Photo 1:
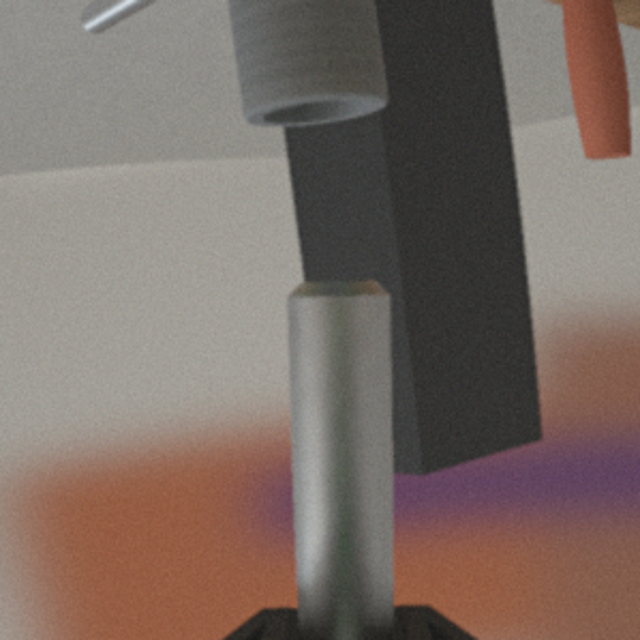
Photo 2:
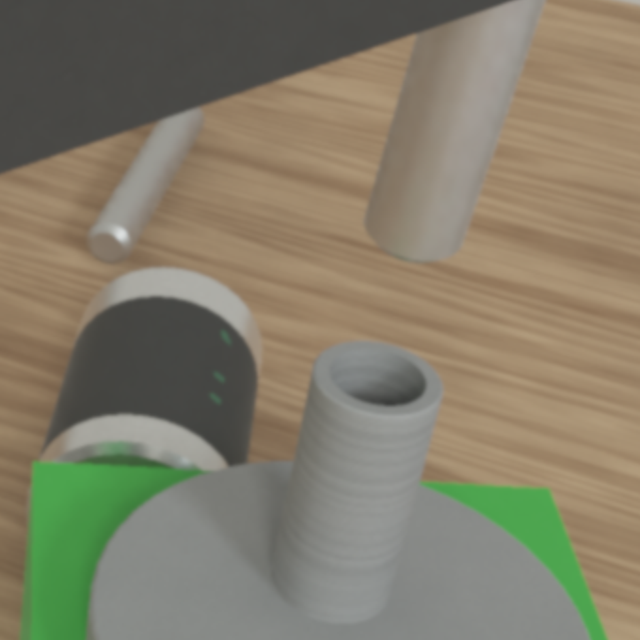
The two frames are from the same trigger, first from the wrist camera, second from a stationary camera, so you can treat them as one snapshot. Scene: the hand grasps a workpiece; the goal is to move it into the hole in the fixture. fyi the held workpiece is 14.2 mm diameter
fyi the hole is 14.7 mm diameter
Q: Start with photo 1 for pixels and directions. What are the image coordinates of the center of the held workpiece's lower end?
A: (337, 281)
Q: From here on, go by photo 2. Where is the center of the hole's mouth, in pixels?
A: (377, 376)
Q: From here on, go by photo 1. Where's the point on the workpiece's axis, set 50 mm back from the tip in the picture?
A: (345, 625)
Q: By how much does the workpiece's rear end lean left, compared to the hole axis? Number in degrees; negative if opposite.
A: 6
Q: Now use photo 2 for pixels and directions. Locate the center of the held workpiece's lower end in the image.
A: (409, 241)
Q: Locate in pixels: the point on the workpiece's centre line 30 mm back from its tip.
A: (467, 56)
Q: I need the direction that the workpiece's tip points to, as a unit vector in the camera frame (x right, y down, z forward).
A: [-0.10, 0.74, 0.66]
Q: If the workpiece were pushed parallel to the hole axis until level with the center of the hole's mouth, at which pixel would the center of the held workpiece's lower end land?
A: (378, 377)
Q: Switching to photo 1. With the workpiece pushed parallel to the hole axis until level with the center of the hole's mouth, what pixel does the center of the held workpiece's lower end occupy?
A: (315, 112)
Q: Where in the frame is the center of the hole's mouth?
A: (316, 111)
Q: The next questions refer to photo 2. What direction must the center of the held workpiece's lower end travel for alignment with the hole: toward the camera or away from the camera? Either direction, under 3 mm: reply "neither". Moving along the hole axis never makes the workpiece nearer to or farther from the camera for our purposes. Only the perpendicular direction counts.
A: neither
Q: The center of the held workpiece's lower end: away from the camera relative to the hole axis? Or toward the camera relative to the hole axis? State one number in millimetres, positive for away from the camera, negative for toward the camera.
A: 0
